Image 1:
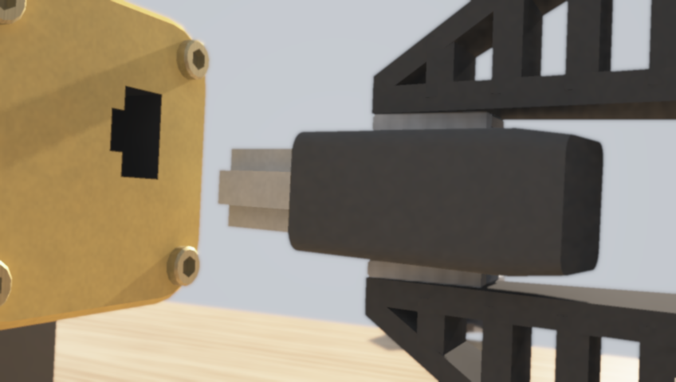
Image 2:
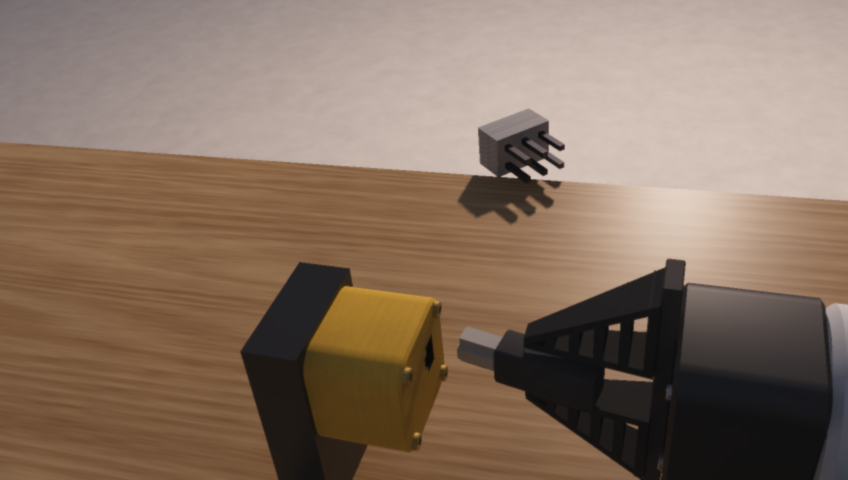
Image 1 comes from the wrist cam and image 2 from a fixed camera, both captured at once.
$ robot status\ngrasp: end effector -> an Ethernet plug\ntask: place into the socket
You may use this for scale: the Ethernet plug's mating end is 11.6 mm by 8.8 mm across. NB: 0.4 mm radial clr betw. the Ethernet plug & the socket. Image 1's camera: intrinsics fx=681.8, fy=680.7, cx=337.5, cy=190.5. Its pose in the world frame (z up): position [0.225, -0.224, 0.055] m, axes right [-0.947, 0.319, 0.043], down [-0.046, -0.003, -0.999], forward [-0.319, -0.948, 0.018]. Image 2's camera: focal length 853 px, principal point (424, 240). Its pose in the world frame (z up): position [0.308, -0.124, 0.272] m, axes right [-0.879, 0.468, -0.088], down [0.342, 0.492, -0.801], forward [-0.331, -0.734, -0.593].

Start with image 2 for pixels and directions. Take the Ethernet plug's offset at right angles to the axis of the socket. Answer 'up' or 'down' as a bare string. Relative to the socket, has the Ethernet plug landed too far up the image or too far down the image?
up

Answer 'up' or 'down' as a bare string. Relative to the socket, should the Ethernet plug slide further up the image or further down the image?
down

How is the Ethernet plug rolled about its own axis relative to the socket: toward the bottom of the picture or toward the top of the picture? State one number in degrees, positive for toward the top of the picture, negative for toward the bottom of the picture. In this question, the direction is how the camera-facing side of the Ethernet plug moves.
-1

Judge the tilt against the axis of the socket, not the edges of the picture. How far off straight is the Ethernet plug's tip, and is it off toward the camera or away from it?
7°, away from the camera

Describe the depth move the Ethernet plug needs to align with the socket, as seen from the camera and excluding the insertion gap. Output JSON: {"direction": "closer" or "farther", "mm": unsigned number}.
{"direction": "closer", "mm": 14.6}

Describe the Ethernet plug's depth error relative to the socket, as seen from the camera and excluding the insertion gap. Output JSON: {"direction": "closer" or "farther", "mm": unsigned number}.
{"direction": "farther", "mm": 14.6}

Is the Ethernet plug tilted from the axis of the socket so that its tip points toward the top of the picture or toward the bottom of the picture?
Up

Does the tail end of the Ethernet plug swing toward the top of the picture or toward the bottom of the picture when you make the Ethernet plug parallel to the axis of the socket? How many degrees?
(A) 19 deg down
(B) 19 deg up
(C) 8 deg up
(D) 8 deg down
C

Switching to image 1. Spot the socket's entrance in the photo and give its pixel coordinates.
(142, 134)

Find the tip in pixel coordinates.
(244, 188)

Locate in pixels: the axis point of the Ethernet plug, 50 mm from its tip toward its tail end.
(574, 205)

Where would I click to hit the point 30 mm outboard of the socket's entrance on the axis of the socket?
(334, 132)

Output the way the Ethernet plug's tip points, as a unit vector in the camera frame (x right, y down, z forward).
[-0.79, -0.04, 0.61]

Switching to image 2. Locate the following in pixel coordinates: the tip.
(463, 343)

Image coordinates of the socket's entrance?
(430, 353)

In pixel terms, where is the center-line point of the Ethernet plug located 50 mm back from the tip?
(596, 384)

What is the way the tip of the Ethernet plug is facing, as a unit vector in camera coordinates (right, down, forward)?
[-0.88, -0.23, 0.41]

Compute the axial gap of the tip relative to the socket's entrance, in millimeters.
7.9 mm

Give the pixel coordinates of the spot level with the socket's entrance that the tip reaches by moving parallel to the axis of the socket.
(442, 340)

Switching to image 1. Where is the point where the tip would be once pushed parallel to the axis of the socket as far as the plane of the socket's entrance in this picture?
(202, 186)
